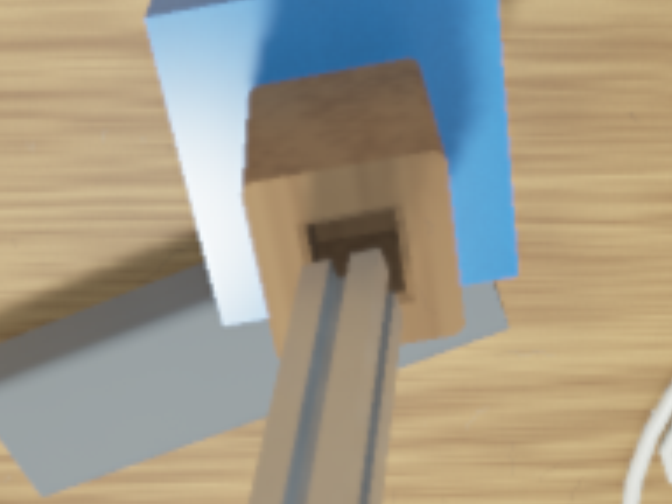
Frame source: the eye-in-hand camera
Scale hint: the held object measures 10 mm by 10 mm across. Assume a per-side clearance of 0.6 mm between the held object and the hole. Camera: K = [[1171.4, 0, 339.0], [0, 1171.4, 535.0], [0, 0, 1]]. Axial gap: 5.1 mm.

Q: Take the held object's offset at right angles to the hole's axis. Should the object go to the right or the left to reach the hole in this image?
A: The right

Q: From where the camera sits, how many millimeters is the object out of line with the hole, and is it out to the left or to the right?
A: 1 mm, to the left

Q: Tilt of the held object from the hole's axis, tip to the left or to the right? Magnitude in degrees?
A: Right, 9°

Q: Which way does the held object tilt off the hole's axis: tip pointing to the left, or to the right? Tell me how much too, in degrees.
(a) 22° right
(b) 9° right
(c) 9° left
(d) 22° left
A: b

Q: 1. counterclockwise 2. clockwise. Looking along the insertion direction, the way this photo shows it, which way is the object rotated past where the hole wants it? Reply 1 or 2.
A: 1

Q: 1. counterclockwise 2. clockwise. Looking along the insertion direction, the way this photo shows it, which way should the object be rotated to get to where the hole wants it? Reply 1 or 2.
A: 2

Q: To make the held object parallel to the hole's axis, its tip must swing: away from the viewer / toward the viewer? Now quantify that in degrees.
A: Away, 6°

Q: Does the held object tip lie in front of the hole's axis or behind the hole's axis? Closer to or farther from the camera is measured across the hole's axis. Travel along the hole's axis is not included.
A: Behind

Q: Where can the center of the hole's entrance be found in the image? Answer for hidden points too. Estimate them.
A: (357, 263)

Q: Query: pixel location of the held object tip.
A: (353, 291)

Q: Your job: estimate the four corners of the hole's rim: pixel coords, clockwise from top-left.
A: (305, 229), (395, 213), (407, 295), (320, 309)

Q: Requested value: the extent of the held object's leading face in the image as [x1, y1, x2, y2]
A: [301, 247, 403, 331]

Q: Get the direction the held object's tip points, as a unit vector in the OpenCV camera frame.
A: [0.10, -0.71, 0.69]

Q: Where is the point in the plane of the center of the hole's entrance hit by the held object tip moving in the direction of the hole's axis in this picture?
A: (351, 272)
